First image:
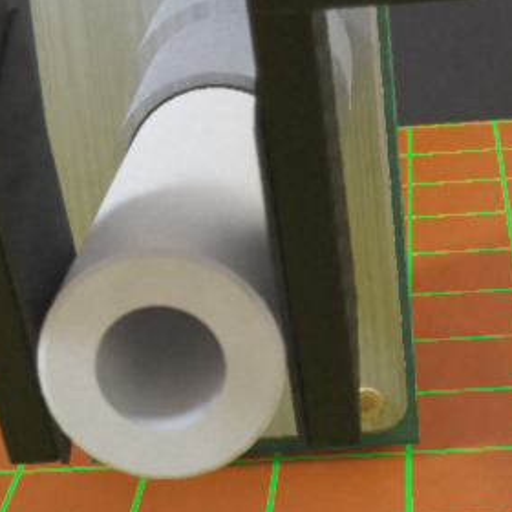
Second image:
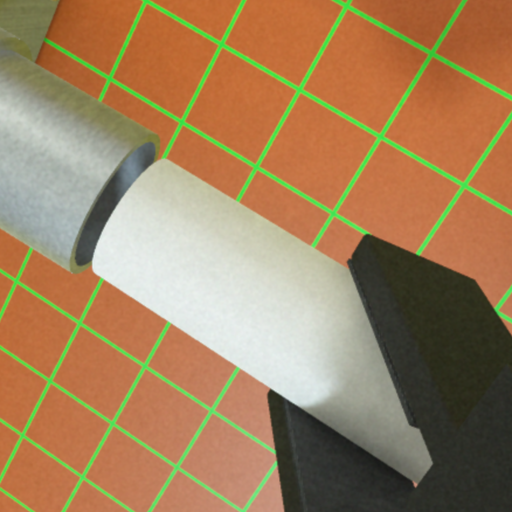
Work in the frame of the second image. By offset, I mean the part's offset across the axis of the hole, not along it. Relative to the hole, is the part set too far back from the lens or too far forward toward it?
Too far forward toward the lens, 1.0 mm.

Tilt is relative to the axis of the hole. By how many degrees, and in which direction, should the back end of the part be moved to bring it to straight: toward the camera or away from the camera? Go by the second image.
3°, away from the camera

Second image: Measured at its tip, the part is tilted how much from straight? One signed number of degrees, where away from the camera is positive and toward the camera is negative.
+3°

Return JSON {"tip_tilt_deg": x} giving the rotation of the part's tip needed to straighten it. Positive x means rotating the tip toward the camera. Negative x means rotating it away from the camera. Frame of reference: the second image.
{"tip_tilt_deg": 3}
